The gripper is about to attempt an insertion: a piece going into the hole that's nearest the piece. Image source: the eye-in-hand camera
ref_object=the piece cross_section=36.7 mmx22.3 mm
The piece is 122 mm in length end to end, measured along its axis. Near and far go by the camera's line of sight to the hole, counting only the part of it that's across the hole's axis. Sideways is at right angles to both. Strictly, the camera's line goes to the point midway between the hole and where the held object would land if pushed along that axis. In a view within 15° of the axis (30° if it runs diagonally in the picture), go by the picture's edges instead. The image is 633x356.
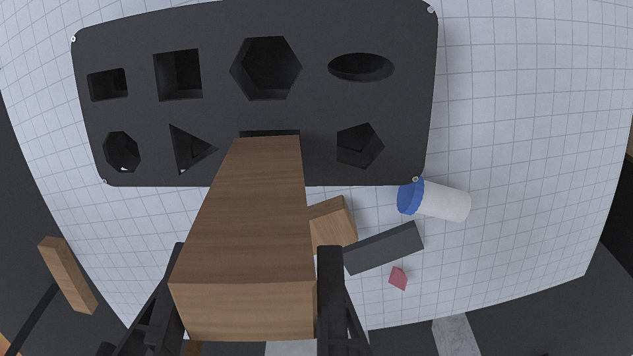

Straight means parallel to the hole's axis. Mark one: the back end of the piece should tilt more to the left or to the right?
left
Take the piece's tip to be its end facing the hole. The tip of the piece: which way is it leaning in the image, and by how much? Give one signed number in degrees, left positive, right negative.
3°
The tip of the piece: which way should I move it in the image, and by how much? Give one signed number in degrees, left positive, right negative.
-3°
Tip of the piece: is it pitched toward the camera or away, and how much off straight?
Away, 5°
